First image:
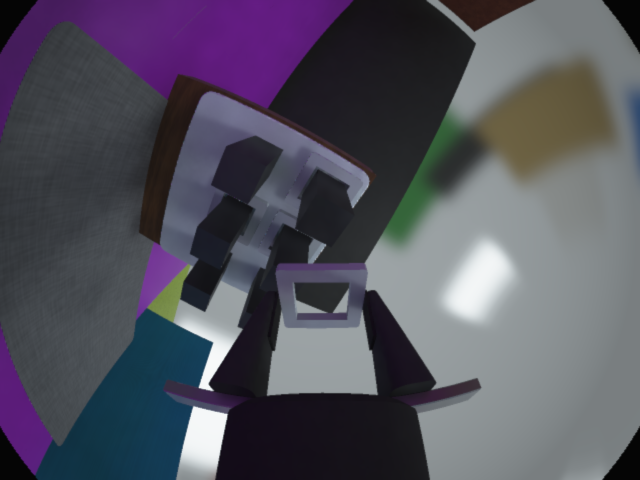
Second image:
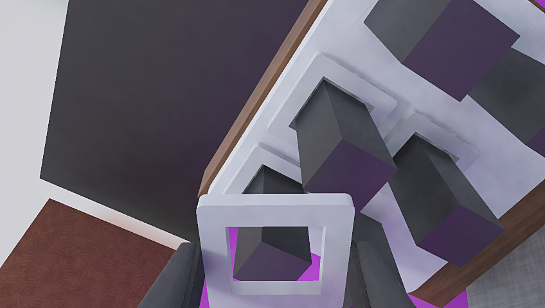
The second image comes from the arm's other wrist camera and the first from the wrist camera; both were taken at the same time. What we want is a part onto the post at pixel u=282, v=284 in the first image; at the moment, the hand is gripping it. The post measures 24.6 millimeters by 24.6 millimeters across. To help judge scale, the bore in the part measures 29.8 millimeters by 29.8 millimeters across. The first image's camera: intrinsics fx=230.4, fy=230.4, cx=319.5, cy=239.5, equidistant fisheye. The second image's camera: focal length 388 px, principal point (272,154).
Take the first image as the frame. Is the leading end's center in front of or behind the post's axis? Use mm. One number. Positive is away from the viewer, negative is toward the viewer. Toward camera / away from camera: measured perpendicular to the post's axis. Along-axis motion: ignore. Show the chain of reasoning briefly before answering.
The first image: leading end at (321,295), post at (282,284)
The second image: leading end at (275,249), post at (349,179)
Let g be the gap along the axis, d the offset away from the first image's camera, and s the offset to the right in the first image
s ≈ 25.1 mm
In the first image it looks 1.8 mm out along the axis: 0.68 g + 0.73 d - 0.09 s = 1.8
In the second image it looks 15.6 mm out along the axis: 0.59 g - 0.72 d - 0.36 s = 15.6
Solving: g = 22.7 mm, d = -15.6 mm
So: -15.6
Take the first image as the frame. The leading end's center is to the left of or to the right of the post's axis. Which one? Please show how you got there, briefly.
Leading end at (321,295), post at (282,284)
Gap along the axis ≈ 22.7 mm
Pushed straight on, it lands at (321,270)
Its miss has a component of 38.1 px to the right
Scale that way ≈ 1.52 px/mm
Offset = 38.1 / 1.52 = 25.1 mm
So: right
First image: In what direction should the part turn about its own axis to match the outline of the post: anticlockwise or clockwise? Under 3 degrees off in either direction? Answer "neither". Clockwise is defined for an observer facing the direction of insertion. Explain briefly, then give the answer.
Across its leading end, its midline runs from (281,295) to (362,294)
Matched to the post, that would run from (285,279) to (354,309)
So it's rolled about 32° anticlockwise
So: clockwise
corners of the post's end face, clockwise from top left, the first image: (273,264), (306,280), (290,302), (259,288)
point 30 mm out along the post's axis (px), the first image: (275,318)
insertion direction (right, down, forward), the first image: [0.00, -0.51, 0.86]
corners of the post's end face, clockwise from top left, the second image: (342,138), (398,169), (356,215), (302,188)
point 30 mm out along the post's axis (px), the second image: (366,236)
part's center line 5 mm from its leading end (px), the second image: (275,260)
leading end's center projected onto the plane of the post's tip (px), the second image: (275,206)
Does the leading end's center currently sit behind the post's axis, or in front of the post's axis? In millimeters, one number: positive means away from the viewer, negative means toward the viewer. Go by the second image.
7.8
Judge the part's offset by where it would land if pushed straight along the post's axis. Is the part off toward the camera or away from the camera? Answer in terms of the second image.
away from the camera
